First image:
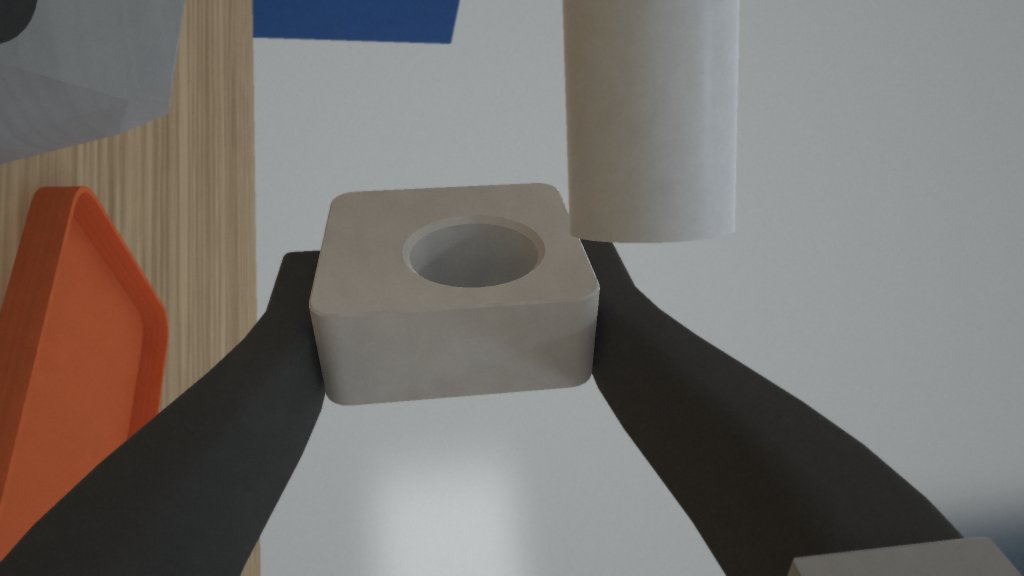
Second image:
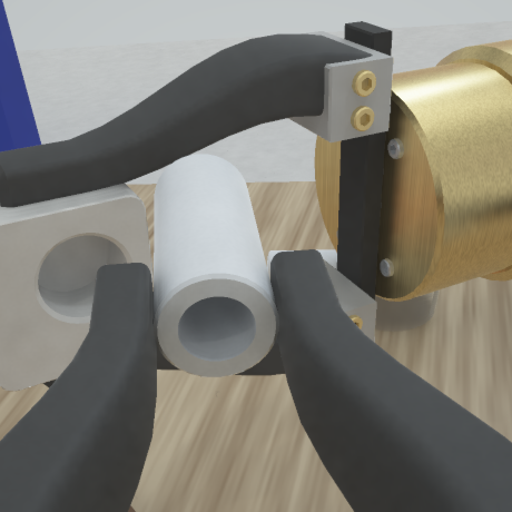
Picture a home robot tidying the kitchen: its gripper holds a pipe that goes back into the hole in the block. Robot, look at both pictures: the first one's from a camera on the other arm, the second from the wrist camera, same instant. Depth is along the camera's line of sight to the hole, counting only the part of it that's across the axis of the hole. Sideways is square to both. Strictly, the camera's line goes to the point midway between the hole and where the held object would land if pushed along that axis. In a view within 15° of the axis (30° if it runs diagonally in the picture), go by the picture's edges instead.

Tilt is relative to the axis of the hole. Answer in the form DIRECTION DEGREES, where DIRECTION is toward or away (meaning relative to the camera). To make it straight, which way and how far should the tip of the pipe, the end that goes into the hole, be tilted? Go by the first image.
away 21
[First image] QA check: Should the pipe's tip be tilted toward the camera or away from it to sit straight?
The tip should be tilted 21° away from the camera.
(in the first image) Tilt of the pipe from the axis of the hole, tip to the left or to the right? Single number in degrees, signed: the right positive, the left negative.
+5
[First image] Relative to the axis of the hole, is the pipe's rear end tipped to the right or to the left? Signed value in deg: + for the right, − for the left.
-5
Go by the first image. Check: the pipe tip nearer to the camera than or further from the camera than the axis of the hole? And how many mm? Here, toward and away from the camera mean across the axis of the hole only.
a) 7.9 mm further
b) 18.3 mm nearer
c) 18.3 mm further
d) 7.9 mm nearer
b
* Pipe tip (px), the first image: (650, 230)
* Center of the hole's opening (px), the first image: (474, 248)
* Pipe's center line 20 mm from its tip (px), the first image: (649, 50)
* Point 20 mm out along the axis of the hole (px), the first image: (470, 121)
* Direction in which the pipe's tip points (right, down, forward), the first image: [0.05, 0.98, 0.21]
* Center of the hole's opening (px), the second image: (85, 279)
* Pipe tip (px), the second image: (201, 198)
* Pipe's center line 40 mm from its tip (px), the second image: (214, 306)
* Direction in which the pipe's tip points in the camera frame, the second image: [-0.14, -0.55, 0.83]
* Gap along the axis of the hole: 14.1 mm
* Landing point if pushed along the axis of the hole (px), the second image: (174, 175)
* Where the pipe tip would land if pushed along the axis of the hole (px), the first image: (637, 327)
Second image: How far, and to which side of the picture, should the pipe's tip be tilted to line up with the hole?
19° to the left
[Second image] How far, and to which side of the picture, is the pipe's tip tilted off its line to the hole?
19° to the right
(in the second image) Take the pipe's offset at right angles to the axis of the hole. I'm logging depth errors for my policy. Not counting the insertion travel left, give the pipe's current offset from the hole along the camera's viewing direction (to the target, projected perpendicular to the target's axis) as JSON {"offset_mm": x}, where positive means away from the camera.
{"offset_mm": -5.2}
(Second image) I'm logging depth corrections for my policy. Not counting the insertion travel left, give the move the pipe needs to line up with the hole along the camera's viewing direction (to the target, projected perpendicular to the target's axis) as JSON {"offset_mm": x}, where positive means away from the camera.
{"offset_mm": 5.2}
